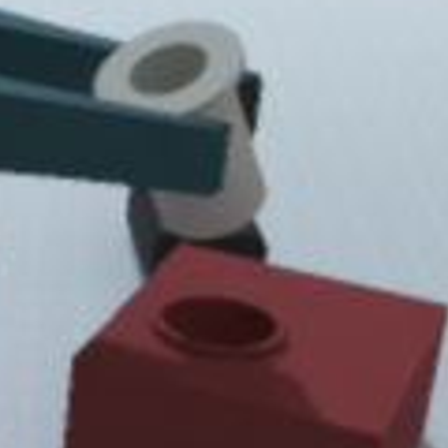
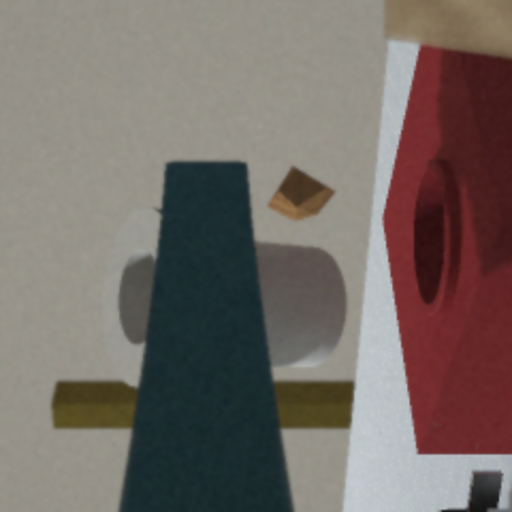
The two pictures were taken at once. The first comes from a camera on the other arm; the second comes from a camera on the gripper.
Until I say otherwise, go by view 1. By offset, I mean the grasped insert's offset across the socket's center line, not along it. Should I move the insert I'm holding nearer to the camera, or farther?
I should move it nearer.

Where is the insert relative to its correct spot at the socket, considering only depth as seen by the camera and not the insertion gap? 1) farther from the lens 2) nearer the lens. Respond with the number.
1

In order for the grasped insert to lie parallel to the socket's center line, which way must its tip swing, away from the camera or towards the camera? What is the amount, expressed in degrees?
22 deg towards

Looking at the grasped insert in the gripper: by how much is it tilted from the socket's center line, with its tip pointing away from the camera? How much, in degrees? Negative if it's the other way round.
+22

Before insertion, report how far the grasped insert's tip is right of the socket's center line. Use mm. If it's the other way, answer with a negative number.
-4.1

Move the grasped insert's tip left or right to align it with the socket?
right

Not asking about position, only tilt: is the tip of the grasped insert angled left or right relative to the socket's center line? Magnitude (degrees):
21 deg right

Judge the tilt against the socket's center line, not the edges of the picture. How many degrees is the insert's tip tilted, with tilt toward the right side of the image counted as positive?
21°
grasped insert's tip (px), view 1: (214, 201)
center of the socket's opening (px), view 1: (219, 320)
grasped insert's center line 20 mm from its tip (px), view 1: (186, 122)
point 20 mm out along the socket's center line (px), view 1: (233, 223)
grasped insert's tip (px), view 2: (309, 306)
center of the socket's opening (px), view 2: (428, 237)
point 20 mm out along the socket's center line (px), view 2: (308, 237)
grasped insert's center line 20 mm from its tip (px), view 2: (208, 300)
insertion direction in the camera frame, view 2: [1.00, 0.00, 0.00]
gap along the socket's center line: 19.5 mm
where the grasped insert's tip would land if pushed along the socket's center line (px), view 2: (422, 306)
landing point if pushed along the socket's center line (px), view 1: (202, 293)

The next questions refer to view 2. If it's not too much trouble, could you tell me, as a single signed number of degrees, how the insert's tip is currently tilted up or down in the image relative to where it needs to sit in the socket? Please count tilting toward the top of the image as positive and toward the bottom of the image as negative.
-4°

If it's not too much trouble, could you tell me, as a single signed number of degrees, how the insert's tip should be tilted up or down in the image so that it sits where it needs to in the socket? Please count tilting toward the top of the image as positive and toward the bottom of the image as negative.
+4°
